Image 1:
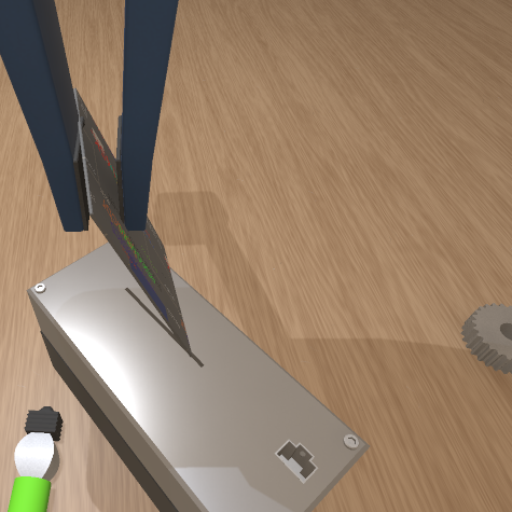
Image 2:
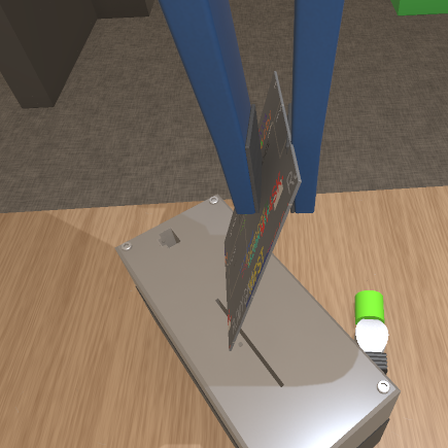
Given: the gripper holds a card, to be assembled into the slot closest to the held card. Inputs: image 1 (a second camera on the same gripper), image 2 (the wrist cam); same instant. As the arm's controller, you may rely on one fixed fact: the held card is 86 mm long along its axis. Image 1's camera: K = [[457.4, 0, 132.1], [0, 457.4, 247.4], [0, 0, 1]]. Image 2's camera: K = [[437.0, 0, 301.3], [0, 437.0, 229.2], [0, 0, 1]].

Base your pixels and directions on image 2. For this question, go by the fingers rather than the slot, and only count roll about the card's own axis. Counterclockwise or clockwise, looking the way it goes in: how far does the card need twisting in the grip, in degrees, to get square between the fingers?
clockwise, 10 degrees

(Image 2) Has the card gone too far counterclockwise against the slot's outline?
No

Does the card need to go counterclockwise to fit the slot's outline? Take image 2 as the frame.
Yes

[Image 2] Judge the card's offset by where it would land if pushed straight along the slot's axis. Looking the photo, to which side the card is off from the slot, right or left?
Left

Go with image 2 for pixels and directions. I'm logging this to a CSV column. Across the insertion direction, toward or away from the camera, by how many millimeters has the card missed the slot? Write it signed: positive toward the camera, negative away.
-8.1

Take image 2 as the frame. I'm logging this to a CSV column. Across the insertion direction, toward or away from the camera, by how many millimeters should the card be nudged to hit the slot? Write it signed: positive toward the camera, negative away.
8.1

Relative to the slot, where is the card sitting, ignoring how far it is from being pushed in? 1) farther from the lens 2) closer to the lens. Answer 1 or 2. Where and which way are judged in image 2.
1

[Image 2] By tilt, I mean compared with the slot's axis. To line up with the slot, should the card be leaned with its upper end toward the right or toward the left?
Its upper end should be leaned toward the left.
